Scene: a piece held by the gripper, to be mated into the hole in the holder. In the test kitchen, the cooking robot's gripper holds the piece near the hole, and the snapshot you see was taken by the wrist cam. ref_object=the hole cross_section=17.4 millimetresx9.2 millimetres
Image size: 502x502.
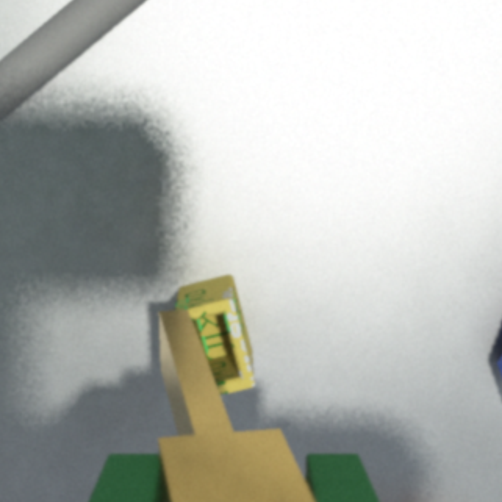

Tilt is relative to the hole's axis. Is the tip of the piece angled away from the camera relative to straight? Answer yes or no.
no
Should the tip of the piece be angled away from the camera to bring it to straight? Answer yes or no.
yes
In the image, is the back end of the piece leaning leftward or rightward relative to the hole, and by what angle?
Rightward, 11°
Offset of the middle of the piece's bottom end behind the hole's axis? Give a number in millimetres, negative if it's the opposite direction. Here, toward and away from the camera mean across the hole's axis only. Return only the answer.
-2.9
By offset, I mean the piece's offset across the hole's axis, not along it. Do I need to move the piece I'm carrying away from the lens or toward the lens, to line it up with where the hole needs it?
I need to move it away from the lens.
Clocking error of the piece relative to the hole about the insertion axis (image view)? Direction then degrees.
CW 14 deg
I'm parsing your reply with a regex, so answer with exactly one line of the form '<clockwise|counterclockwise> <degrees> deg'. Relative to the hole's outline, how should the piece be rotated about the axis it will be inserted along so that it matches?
counterclockwise 14 deg
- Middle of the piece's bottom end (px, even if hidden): (173, 338)
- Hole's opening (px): (214, 350)
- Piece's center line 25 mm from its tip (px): (186, 380)
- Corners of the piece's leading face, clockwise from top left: (162, 313), (183, 312), (184, 362), (164, 363)
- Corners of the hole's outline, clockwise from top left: (187, 322), (223, 313), (240, 378), (206, 386)
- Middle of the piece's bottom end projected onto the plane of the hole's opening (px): (174, 334)
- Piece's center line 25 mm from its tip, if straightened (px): (167, 371)
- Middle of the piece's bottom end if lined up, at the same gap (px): (214, 355)
